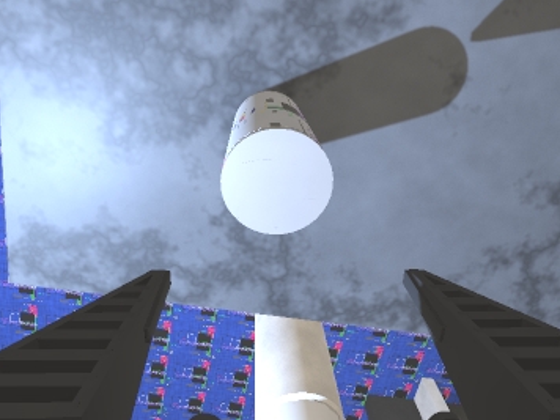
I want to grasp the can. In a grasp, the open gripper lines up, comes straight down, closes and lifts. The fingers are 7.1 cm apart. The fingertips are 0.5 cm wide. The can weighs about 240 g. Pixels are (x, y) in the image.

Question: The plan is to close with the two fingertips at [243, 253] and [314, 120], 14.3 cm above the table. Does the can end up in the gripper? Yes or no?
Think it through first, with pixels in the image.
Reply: Way in: clear.
Between the pads: nothing. They close 0.9 cm short of it.
Answer: No
